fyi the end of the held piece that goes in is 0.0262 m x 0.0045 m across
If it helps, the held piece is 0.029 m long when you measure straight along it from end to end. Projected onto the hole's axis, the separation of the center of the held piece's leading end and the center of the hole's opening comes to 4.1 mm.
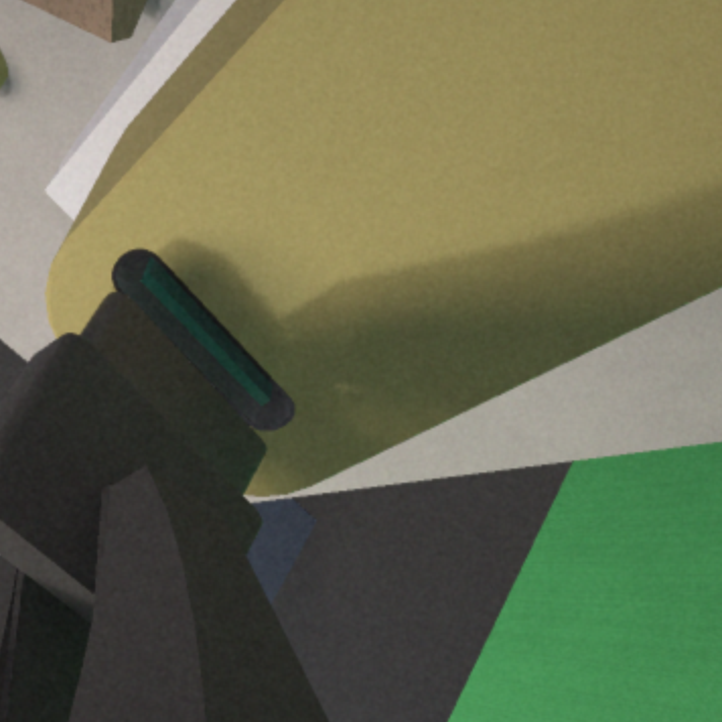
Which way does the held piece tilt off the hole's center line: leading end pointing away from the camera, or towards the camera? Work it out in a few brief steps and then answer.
If it were straight, the held piece would be seen about 37° from end-on
It's seen about 54° from end-on
Its tail end leans 54 - 37 = 17° away from the camera, so its leading end points towards the camera
Final answer: towards
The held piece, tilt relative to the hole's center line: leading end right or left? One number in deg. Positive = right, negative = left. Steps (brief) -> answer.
Leading end at [190, 378]
20 mm back along its center line: [106, 520]
If it were straight, that would be at [155, 505]
The difference has a component of 45.7 px left
At about 9.95 px/mm, that's 45.7 / 9.95 = 4.6 mm
Its tail end leans asin(4.6 / 20) = 13° that way, so its leading end points right
Final answer: 13
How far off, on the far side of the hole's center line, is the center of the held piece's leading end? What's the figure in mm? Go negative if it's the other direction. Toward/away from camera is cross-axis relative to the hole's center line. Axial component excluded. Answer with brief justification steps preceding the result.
Leading end at [190, 378], hole at [207, 347]
Gap along the axis ≈ 4.1 mm
Pushed straight in, it lands at [196, 357]
Its miss has a component of 11.8 px away from the camera
Scale that way ≈ 7.64 px/mm
Offset = 11.8 / 7.64 = 1.5 mm
Final answer: 1.5
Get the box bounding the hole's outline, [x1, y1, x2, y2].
[108, 245, 298, 433]
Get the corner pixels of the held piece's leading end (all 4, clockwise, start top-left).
[98, 301], [121, 285], [274, 450], [247, 456]
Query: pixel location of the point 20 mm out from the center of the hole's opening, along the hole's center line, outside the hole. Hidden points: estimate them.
[176, 467]
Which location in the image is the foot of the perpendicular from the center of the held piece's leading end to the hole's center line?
[202, 369]
